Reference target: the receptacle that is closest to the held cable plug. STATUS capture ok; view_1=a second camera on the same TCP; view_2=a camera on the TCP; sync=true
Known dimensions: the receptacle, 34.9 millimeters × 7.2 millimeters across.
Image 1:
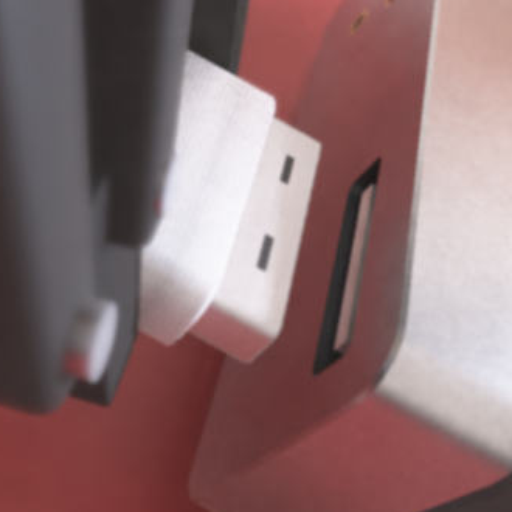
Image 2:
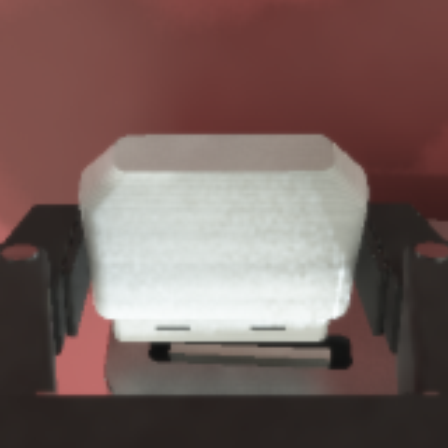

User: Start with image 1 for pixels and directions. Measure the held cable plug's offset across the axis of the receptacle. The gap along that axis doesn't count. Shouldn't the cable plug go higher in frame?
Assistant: Yes
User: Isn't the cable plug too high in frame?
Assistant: No
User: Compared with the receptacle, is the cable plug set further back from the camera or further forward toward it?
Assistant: Further forward
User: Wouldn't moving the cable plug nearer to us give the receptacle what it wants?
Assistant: No
